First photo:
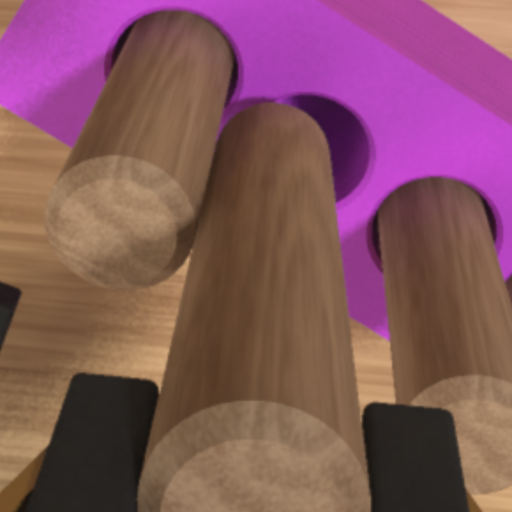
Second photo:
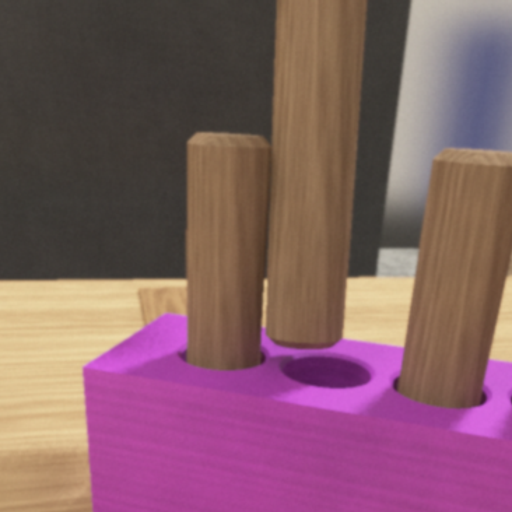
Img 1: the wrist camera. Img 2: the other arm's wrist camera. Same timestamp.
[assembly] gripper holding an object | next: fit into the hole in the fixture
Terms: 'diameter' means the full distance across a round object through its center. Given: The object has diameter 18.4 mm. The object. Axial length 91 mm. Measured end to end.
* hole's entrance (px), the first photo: (306, 155)
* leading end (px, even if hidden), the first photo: (272, 154)
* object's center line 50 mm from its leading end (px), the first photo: (264, 290)
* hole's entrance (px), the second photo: (327, 368)
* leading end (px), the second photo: (303, 343)
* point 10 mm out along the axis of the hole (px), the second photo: (331, 329)
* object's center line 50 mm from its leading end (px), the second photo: (315, 116)
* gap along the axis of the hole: 5.7 mm
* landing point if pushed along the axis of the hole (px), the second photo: (301, 365)
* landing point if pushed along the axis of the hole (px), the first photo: (273, 139)

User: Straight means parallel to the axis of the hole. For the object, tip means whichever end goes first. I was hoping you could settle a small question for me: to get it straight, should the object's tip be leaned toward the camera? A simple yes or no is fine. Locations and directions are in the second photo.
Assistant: No

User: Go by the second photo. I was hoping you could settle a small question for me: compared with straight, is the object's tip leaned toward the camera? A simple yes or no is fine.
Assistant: Yes

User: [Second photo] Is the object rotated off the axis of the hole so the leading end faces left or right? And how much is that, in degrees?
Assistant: right, 2°

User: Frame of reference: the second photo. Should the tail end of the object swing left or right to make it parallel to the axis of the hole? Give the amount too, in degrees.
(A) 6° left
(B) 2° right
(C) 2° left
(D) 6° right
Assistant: B

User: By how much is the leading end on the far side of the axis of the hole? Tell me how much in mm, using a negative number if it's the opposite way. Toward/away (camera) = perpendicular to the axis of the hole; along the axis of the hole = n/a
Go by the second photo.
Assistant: +0.4

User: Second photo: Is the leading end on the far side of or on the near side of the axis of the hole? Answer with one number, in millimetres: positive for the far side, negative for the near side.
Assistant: +0.4
